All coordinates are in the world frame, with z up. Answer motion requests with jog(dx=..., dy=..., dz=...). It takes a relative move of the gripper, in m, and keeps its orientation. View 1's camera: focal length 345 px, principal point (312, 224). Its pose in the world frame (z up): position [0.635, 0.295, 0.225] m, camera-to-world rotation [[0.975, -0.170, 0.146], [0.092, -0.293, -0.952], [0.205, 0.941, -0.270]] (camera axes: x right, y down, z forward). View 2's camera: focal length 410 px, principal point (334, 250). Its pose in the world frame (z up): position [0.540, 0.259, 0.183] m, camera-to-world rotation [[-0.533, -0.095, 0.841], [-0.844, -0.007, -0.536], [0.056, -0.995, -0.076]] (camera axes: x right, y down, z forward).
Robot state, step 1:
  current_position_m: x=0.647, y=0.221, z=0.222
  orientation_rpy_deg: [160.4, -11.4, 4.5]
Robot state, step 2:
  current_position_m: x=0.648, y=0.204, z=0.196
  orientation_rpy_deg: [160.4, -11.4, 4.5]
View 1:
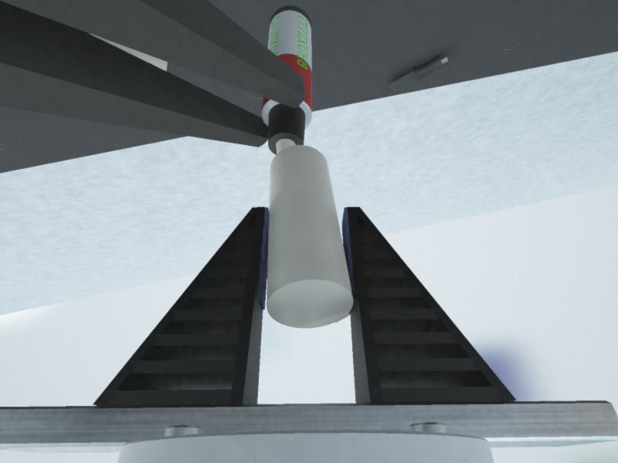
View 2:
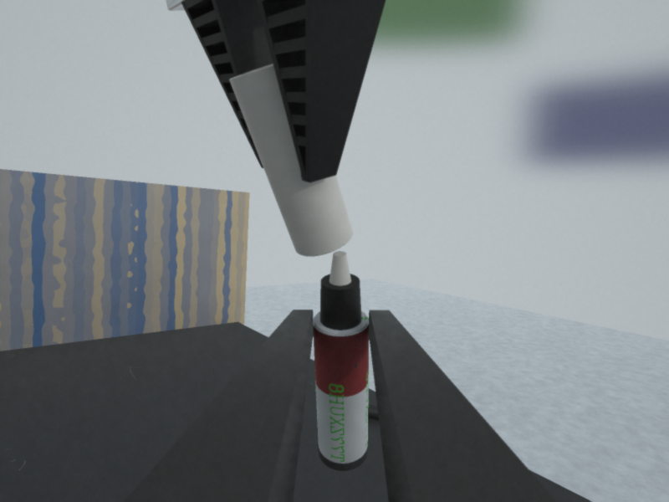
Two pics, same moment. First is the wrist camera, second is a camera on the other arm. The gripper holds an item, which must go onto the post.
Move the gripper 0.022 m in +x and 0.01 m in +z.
jog(dx=0.022, dy=0.000, dz=0.010)
